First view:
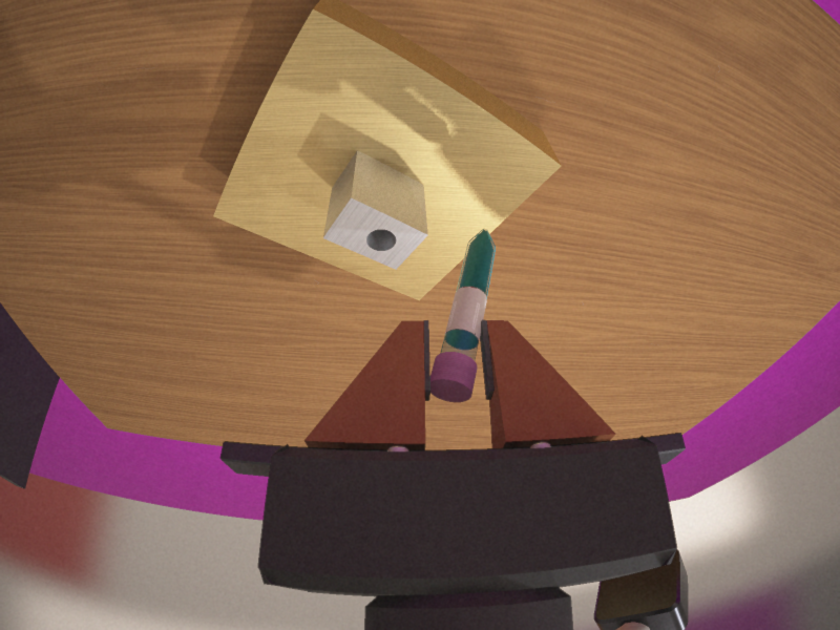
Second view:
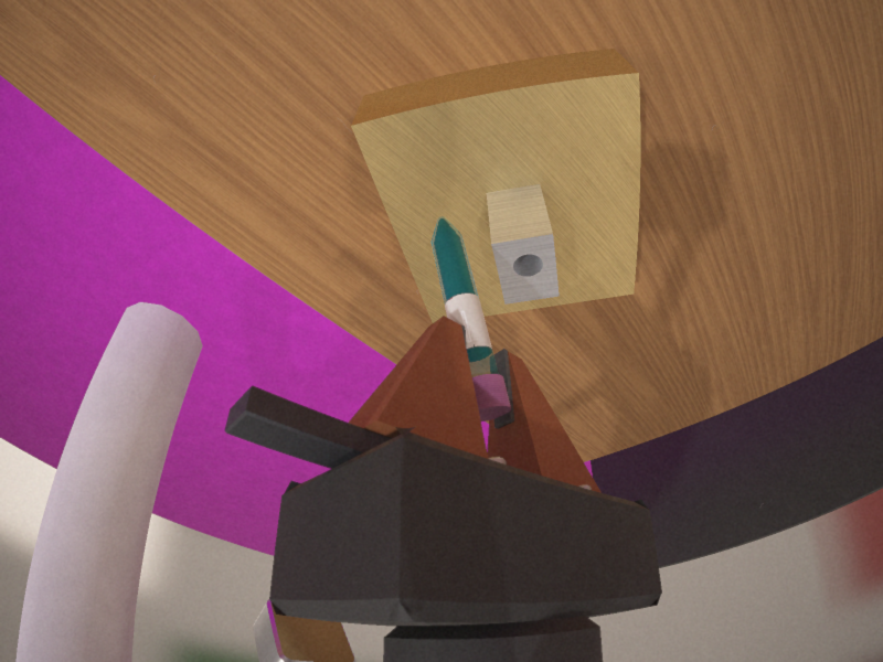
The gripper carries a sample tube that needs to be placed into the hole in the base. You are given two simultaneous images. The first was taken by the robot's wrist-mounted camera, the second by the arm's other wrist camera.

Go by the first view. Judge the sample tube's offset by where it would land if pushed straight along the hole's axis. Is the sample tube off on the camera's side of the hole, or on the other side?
the camera's side
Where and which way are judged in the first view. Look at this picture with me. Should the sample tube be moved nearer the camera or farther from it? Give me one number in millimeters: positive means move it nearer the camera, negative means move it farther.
-1.1 mm
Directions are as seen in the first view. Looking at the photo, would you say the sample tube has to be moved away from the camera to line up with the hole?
Yes
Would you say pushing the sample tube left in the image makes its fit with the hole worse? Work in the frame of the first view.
No
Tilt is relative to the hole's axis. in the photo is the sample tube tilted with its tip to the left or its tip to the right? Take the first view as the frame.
right
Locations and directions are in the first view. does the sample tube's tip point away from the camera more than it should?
yes
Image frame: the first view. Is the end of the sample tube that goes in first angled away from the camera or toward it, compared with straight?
away
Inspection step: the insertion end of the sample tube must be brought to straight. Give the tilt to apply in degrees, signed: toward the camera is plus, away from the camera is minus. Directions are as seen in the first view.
2°
